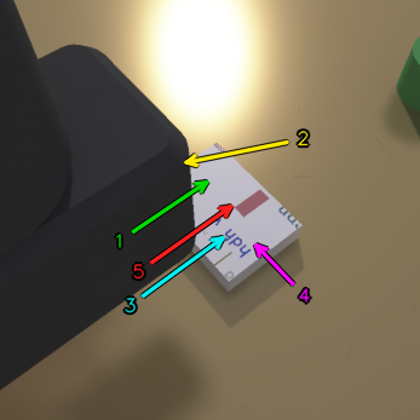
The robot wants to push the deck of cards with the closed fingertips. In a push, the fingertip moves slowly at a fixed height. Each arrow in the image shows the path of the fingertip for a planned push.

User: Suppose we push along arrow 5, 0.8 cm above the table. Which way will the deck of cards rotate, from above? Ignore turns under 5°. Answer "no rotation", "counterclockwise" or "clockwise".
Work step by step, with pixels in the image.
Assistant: The push goes from (151, 262) to (230, 206).
In the image, it goes mostly right.
The center of mass is at (222, 213).
The push's line passes through the center of mass.
Pushing right, through the center of mass, slides it with almost no turn.
Answer: no rotation
